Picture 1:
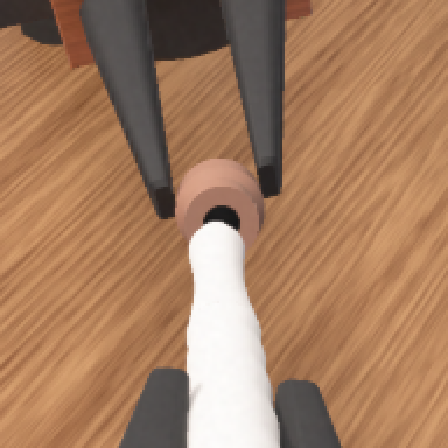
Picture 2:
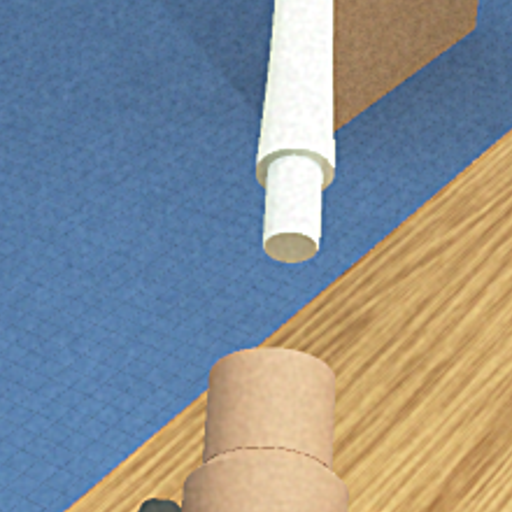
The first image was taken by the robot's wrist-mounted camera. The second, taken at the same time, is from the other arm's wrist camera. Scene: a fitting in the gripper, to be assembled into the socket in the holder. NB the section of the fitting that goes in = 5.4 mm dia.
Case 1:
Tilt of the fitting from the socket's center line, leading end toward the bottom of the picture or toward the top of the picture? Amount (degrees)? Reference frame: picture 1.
0°
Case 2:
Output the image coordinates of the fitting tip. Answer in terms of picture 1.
(215, 240)
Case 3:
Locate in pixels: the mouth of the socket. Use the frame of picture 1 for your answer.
(221, 223)
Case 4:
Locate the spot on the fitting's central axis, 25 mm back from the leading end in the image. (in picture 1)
(218, 276)
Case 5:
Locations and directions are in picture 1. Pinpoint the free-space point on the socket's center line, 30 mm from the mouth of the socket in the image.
(226, 262)
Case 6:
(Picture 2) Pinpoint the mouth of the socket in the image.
(271, 379)
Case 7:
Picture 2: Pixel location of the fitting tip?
(290, 247)
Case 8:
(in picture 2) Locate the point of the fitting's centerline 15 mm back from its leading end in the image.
(297, 121)
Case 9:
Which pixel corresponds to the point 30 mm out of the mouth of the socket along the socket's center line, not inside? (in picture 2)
(286, 118)
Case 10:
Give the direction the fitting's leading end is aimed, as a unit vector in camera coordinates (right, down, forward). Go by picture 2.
[-0.08, 0.93, -0.37]
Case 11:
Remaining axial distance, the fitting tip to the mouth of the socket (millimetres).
14.3 mm
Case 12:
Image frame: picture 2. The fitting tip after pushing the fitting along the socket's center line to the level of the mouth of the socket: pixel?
(283, 378)
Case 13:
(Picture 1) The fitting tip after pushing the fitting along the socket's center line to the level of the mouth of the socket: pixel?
(214, 222)
